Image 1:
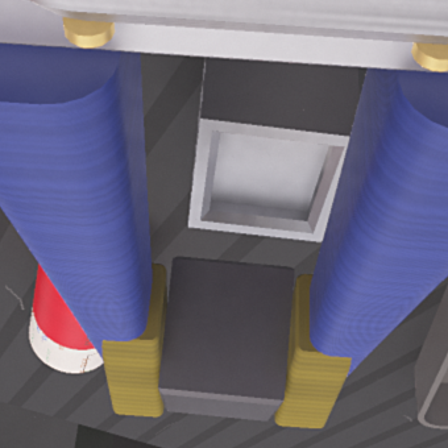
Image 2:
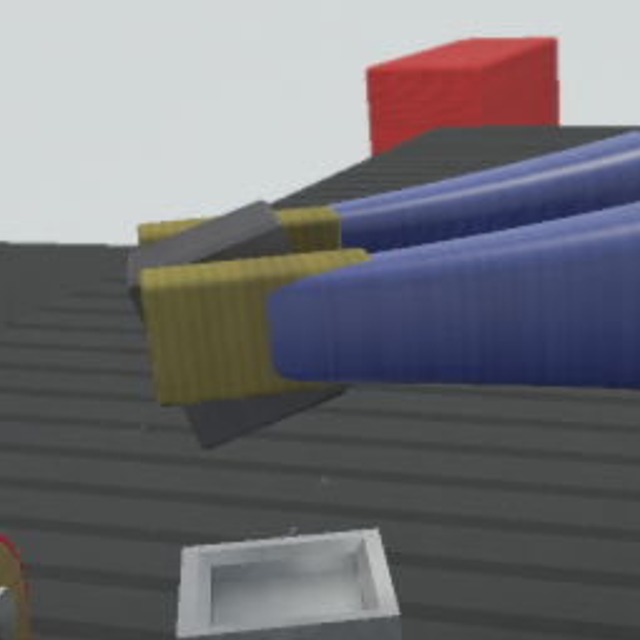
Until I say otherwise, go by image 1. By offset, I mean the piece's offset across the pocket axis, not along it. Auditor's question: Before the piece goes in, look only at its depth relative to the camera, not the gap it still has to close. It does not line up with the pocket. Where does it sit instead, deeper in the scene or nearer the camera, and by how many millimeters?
Nearer the camera, 1.5 mm
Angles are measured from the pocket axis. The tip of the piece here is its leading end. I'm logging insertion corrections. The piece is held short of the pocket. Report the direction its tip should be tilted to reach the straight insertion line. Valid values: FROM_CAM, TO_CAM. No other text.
FROM_CAM
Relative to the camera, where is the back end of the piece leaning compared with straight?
Away from the camera
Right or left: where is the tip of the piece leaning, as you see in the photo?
right
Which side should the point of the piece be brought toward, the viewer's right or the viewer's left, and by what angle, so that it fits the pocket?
The viewer's left, 3°
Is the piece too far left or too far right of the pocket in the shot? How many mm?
Left, 7.0 mm
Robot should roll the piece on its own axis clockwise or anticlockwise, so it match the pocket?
clockwise
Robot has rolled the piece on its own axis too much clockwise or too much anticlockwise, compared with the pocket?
anticlockwise
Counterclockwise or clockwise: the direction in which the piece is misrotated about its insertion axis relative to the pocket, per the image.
counterclockwise
